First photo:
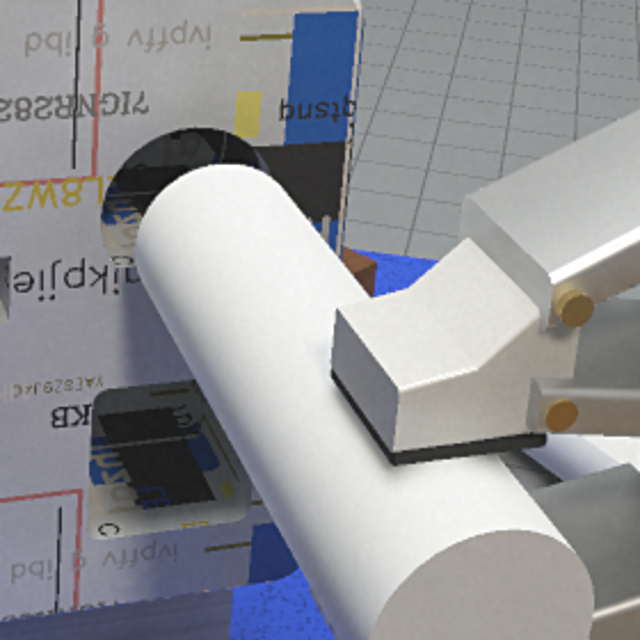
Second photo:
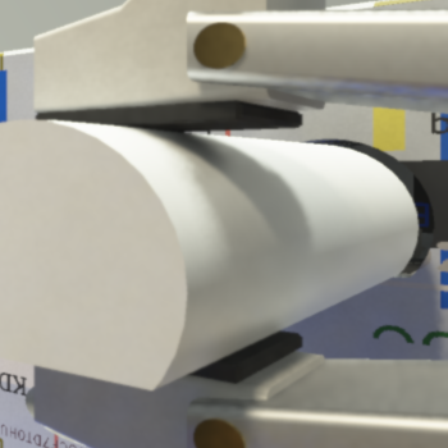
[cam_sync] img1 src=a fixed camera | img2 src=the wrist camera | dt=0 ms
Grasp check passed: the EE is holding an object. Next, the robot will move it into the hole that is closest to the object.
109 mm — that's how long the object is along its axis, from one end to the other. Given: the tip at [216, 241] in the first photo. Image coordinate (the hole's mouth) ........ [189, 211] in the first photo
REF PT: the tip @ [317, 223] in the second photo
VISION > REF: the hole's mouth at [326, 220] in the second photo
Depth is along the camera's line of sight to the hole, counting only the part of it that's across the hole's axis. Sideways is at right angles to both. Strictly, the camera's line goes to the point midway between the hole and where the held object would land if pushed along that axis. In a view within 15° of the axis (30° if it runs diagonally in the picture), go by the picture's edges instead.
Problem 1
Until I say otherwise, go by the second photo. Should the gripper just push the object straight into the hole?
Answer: Yes. It's lined up and straight, so slide it straight in.

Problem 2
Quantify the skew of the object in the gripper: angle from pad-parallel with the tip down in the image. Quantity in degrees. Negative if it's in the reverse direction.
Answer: 0
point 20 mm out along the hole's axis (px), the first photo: [221, 259]
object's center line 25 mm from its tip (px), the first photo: [260, 307]
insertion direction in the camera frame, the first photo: [-0.28, -0.32, 0.90]
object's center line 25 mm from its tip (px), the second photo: [278, 229]
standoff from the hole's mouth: 13.2 mm
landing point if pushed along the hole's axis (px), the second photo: [334, 220]
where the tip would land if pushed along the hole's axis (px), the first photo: [195, 210]
